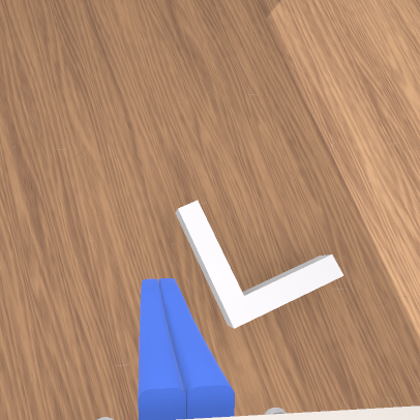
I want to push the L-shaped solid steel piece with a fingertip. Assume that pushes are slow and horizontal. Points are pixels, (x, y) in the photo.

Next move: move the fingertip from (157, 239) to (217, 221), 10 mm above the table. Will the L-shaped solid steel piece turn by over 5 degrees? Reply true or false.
true
